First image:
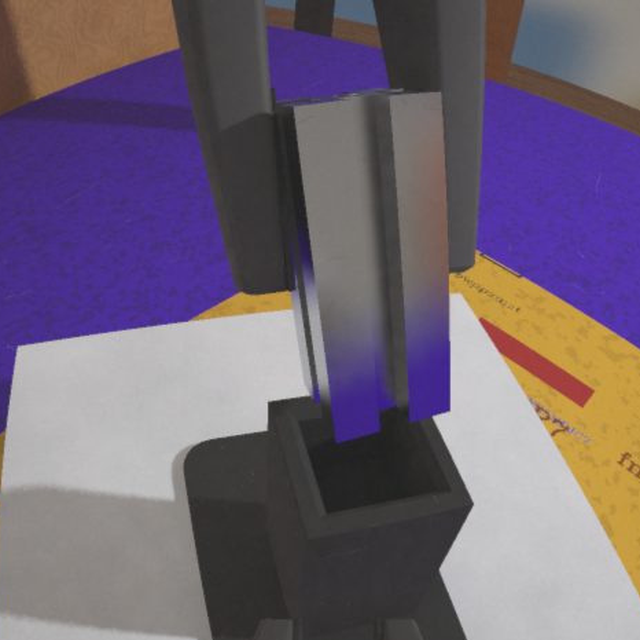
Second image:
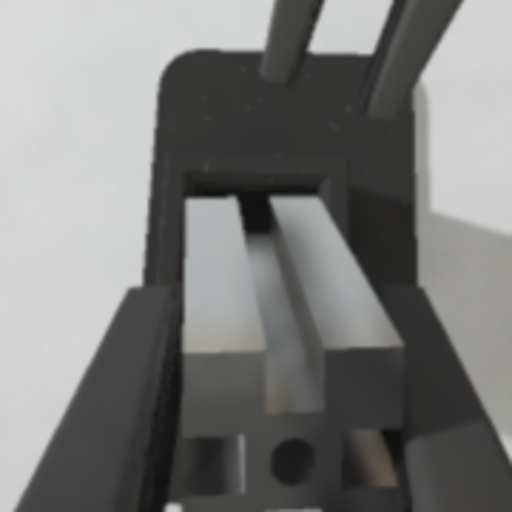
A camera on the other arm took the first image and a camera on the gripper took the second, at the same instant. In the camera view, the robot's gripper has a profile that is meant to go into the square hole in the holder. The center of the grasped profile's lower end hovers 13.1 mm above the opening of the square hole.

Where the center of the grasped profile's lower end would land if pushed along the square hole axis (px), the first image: (363,442)
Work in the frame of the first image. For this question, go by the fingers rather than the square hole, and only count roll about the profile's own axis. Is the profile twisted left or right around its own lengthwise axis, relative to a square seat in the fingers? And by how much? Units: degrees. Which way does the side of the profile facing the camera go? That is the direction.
Left, 1°
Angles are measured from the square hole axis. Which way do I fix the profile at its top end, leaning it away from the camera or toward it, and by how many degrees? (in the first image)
Toward the camera, 13°
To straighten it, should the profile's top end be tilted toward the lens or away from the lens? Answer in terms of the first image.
Toward the lens, 13 degrees.
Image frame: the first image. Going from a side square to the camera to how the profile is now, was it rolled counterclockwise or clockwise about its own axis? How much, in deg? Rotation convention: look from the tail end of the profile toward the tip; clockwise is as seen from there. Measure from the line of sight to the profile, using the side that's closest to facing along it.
Counterclockwise, 18°
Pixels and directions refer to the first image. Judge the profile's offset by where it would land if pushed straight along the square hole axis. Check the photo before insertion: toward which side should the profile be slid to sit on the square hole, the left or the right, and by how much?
The right, 1.0 mm
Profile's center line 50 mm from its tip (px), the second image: (292,457)
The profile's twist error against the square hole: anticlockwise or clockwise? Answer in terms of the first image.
The twist error is anticlockwise.
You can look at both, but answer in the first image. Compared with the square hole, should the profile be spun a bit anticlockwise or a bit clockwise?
clockwise
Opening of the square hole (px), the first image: (367,450)
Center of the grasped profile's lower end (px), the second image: (251,264)
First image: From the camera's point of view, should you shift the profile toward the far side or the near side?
The near side
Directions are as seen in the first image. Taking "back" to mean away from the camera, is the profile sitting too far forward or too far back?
too far back
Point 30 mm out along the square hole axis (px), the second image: (247,252)
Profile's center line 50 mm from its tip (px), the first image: (346,100)
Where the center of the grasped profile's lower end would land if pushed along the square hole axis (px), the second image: (254,262)
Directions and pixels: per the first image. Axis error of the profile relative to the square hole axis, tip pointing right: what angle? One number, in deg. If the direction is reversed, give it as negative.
14
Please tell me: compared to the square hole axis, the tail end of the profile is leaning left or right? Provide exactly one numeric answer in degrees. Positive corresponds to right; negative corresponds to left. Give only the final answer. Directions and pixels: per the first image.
-14
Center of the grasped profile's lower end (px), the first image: (373,396)
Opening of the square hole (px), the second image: (254,250)
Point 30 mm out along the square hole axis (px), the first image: (393,331)
